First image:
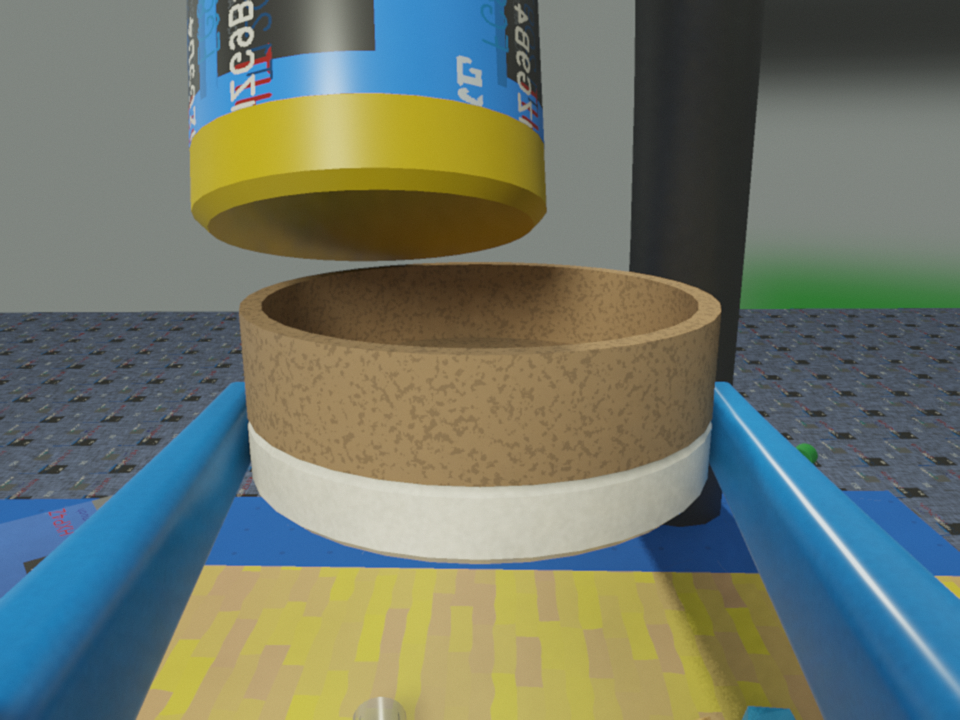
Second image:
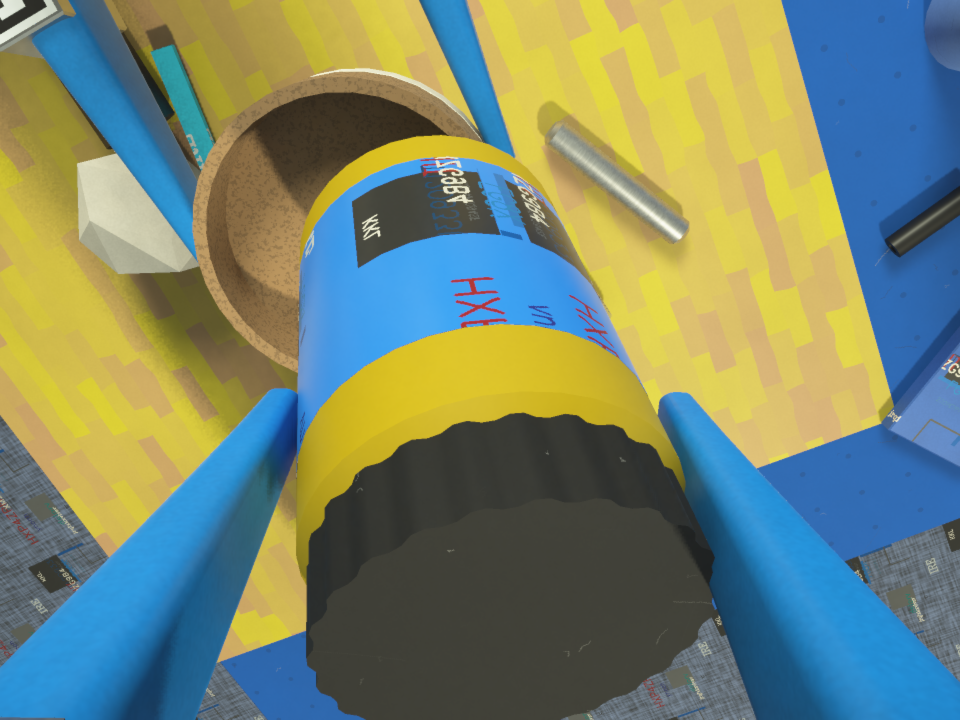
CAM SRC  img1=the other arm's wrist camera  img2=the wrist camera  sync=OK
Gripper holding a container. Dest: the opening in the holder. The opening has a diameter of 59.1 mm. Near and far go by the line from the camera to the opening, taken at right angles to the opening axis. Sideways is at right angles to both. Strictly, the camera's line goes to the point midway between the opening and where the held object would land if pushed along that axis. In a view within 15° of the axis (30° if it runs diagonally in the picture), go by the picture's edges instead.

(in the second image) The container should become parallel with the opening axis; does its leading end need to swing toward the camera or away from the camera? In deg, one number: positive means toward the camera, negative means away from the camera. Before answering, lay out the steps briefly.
Leading end at [431, 253]
50 mm back along its center line: [472, 434]
If it were straight, that would be at [409, 358]
The difference has a component of 56.8 px away from the camera
At about 6.37 px/mm, that's 56.8 / 6.37 = 8.9 mm
Its back end leans asin(8.9 / 50) = 10° that way, so its leading end points toward the camera
Answer: -10

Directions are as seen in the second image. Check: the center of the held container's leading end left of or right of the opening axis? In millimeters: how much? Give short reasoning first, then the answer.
Leading end at [431, 253], opening at [351, 244]
Gap along the axis ≈ 7.9 mm
Pushed straight in, it lands at [433, 242]
Its miss has a component of 76.3 px right
Scale that way ≈ 4.95 px/mm
Offset = 76.3 / 4.95 = 15.4 mm
Answer: 15.4 mm right

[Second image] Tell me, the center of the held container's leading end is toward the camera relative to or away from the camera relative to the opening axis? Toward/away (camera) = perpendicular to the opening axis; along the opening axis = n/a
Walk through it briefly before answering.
The second image: leading end at [431, 253], opening at [351, 244]
The first image: leading end at [375, 232], opening at [479, 295]
Let g be the gap along the axis, d the offset away from the second image's camera, and s the offset to the right in the second image
s ≈ 15.4 mm
In the second image it looks -6.1 mm out along the axis: 0.31 g + 0.94 d - 0.14 s = -6.1
In the first image it looks 9.1 mm out along the axis: 0.98 g + 0.12 d + 0.14 s = 9.1
Solving: g = 7.9 mm, d = -6.8 mm
Answer: Toward

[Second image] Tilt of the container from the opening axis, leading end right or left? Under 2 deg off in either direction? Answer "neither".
Left
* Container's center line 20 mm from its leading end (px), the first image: [370, 97]
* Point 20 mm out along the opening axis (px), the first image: [479, 146]
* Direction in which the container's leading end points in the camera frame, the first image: [0.04, 1.00, -0.05]
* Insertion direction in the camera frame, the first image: [0.00, 0.96, 0.27]
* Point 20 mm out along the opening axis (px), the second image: [334, 274]
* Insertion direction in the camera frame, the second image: [0.00, -0.41, 0.91]
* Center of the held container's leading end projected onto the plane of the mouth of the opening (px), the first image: [376, 286]
